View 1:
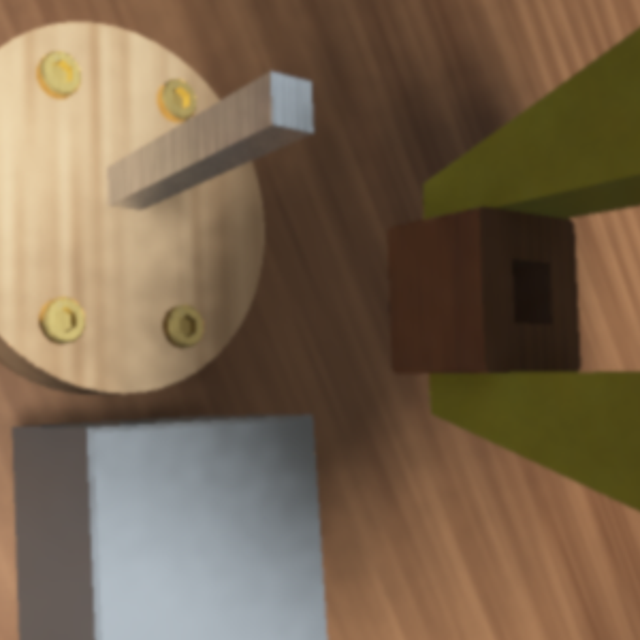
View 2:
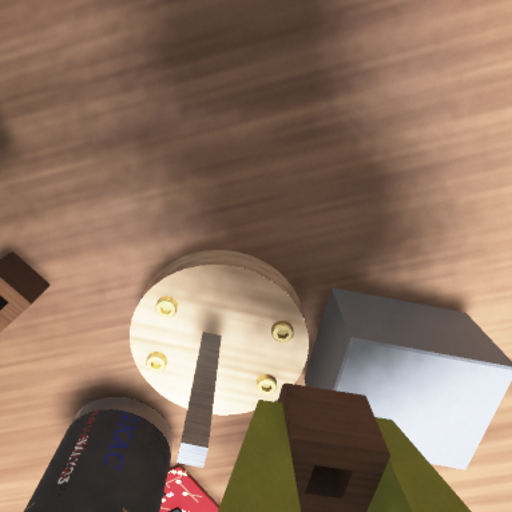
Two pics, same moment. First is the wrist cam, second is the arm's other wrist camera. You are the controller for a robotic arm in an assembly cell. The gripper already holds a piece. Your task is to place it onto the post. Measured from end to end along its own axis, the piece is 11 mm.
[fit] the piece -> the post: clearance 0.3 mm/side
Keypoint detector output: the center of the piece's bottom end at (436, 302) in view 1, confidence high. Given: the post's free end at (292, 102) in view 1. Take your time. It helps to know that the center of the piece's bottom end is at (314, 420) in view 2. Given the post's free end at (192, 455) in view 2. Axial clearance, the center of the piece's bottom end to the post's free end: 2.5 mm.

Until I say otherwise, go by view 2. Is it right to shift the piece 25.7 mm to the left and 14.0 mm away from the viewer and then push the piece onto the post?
Not yet. Tilt the piece's back end 2° to the left, pivoting on its leading end. Then make that move, and push it straight on.
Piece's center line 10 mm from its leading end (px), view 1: (518, 293)
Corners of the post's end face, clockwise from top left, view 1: (270, 71), (310, 81), (313, 133), (272, 124)
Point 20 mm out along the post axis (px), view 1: (450, 21)
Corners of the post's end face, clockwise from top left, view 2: (181, 442), (208, 448), (203, 467), (176, 462)
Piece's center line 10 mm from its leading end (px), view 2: (326, 473)
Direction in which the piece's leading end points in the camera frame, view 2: [0.00, -0.29, 0.96]
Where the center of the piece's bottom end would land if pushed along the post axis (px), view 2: (312, 409)
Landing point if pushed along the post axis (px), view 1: (418, 305)
